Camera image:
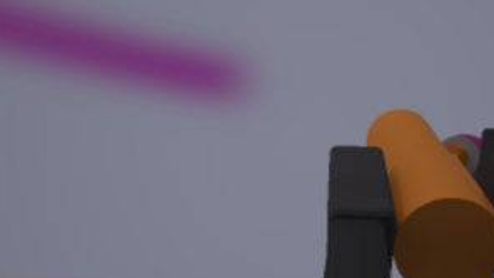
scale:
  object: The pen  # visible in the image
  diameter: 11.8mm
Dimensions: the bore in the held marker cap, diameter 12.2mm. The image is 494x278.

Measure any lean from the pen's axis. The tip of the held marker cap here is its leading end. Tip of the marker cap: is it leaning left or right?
Left.

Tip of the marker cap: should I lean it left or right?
Right.

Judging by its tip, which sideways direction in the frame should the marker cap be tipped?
Right

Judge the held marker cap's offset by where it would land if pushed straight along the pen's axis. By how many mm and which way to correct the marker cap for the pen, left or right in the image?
10.0 mm right

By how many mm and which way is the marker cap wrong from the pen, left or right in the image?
10.0 mm left

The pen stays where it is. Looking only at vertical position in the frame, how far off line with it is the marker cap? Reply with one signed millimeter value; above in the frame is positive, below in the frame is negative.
+1.5 mm

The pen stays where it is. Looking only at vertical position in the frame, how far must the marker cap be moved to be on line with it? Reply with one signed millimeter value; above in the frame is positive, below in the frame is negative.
-1.5 mm

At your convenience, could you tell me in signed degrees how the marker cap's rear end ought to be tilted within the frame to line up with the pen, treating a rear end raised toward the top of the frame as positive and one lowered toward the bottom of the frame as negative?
+27°

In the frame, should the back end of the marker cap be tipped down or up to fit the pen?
up
